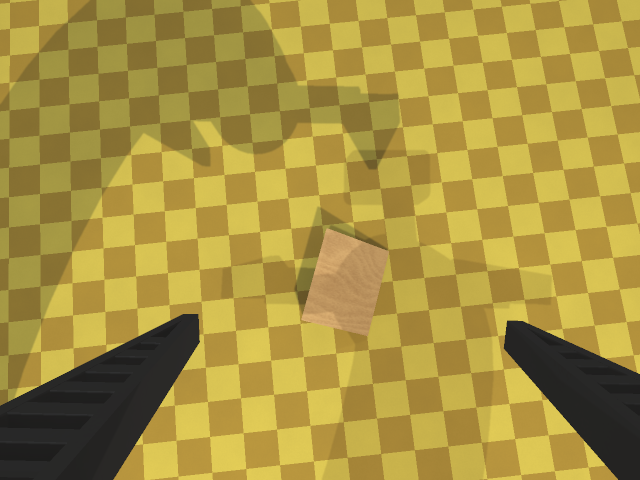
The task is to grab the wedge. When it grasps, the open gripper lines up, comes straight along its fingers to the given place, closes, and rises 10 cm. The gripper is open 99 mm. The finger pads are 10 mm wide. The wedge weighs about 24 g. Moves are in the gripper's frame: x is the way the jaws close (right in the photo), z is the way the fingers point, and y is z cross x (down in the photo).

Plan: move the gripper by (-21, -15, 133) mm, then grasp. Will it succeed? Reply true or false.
false

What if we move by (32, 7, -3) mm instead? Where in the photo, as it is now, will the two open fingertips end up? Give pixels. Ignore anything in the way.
(295, 355) and (606, 361)
